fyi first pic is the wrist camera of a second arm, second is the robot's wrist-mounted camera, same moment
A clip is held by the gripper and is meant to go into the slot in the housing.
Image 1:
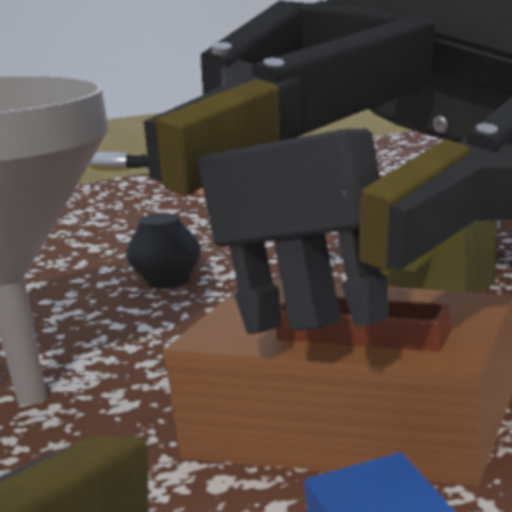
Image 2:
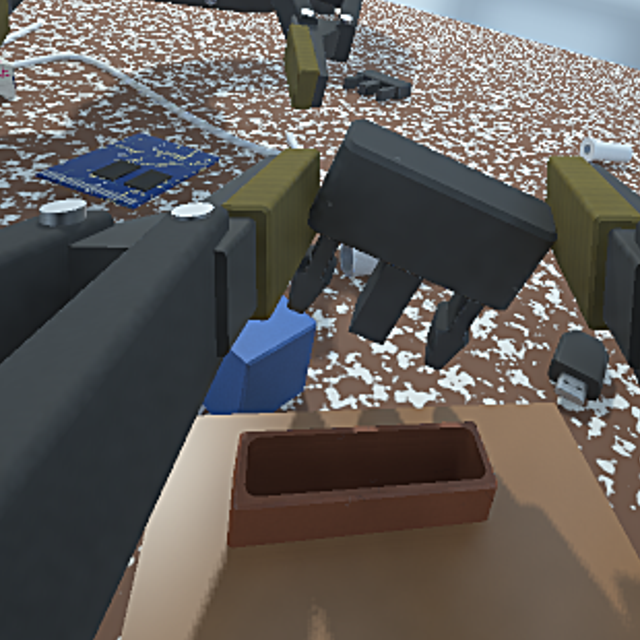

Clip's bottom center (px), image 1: [316, 326]
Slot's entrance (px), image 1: [362, 307]
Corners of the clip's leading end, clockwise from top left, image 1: [245, 334], [270, 326], [390, 317], [367, 325]
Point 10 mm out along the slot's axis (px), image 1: [359, 266]
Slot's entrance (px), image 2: [370, 458]
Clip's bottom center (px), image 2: [368, 323]
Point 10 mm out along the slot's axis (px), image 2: [382, 405]
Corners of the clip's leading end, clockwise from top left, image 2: [298, 277], [442, 338], [440, 372], [285, 307]
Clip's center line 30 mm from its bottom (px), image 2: [436, 208]
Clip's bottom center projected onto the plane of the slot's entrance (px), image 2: [363, 345]
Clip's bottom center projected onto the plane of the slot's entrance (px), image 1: [318, 348]
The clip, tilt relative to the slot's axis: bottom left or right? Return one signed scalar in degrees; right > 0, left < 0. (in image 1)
6
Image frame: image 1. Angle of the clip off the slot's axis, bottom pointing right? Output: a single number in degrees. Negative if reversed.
6
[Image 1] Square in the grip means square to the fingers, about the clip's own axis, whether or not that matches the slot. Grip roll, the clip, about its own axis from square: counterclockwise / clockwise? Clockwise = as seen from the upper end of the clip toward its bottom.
Clockwise
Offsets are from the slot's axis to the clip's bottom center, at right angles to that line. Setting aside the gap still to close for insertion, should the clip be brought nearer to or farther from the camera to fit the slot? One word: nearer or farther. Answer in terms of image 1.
farther
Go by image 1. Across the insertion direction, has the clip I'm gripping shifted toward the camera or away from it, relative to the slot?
It has shifted toward the camera.
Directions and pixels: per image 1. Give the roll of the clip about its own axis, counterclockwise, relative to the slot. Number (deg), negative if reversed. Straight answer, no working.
-16
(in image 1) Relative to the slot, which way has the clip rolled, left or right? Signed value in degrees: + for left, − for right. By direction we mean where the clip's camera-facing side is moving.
16
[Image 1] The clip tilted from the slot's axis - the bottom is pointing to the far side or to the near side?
Near side
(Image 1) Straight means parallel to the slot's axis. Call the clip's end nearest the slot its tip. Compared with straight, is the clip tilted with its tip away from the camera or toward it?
It's tilted with its tip toward the camera.
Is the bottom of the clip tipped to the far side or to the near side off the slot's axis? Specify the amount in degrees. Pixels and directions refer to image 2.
Far side, 8°
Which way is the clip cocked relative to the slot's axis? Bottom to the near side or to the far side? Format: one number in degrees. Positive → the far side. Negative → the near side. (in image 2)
8
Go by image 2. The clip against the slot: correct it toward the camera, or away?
toward the camera
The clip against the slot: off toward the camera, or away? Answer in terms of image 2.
away
